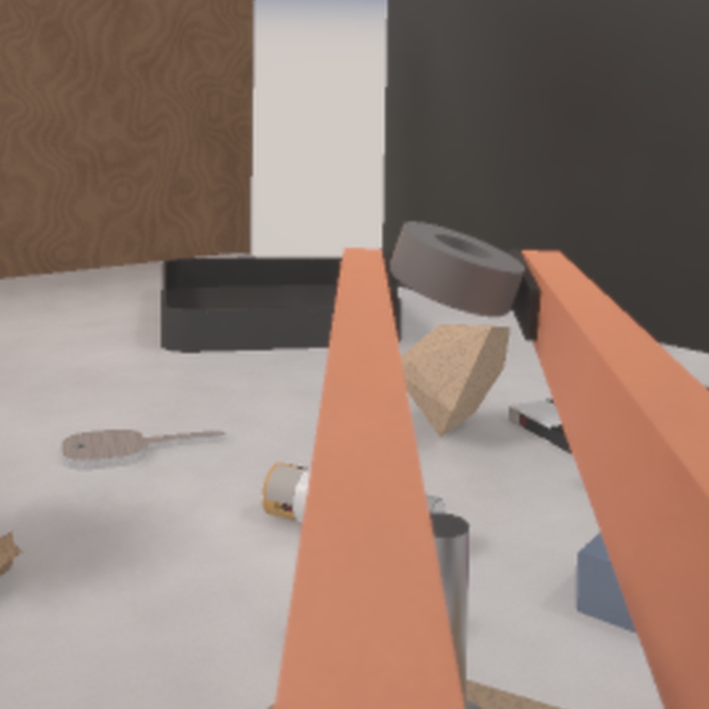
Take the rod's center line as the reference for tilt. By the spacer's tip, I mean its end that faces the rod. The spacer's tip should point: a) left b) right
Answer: b
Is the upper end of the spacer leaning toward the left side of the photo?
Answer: No
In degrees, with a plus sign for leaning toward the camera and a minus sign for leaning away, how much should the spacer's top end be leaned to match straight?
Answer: -3°
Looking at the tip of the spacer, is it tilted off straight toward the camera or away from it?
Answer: Away
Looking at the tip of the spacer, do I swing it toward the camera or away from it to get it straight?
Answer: Toward
